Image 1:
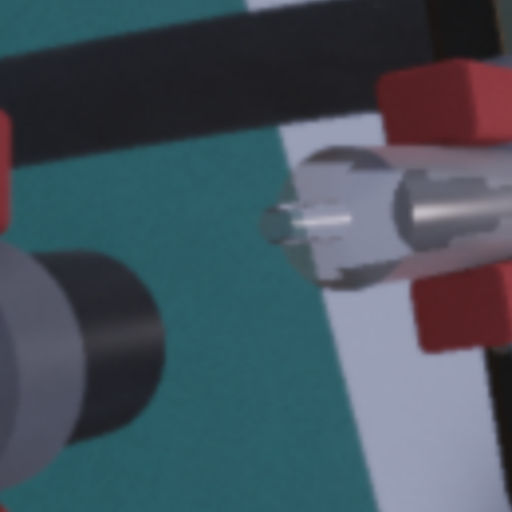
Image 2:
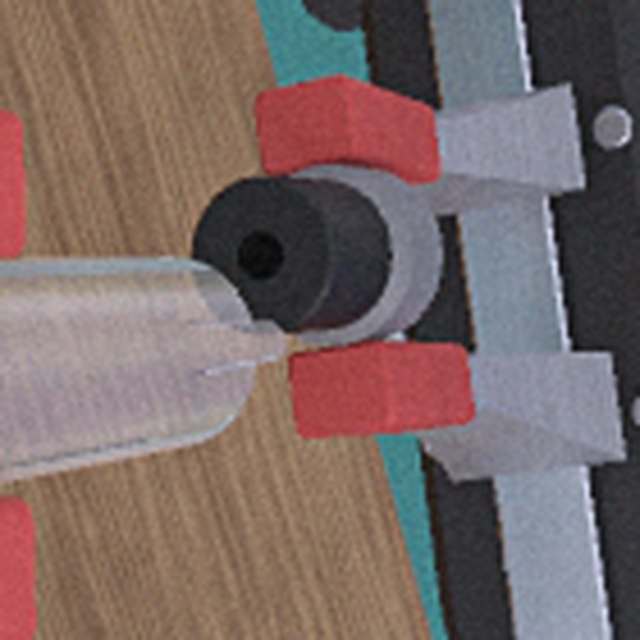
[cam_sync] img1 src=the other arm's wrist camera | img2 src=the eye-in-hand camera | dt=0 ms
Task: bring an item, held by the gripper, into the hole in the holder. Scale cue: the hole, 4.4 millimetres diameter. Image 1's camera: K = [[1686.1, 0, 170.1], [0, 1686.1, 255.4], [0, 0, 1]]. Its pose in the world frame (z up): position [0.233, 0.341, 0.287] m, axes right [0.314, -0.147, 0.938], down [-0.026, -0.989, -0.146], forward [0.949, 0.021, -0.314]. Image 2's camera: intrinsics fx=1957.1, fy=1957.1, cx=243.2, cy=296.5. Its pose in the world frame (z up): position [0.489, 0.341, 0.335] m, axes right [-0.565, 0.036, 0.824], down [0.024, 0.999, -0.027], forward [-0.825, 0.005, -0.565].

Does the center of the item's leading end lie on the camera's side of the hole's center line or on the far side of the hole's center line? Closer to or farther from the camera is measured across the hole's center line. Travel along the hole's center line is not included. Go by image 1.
Camera's side
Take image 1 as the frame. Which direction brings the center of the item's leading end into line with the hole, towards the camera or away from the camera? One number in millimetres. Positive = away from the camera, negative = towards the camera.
9
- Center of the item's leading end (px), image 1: (275, 225)
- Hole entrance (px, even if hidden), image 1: (84, 342)
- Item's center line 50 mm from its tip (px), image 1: (457, 208)
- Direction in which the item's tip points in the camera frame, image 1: [-0.45, 0.05, -0.89]
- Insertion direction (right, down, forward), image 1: [-0.45, 0.05, -0.89]
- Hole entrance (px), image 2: (260, 255)
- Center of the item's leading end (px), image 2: (267, 341)
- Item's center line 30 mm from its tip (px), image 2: (61, 363)
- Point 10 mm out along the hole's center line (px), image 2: (207, 255)
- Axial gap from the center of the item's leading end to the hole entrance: 18 mm
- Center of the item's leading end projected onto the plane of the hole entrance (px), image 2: (357, 332)
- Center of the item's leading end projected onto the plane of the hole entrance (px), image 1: (177, 233)
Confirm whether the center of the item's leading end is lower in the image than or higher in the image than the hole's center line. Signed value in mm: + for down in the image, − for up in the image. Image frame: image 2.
7
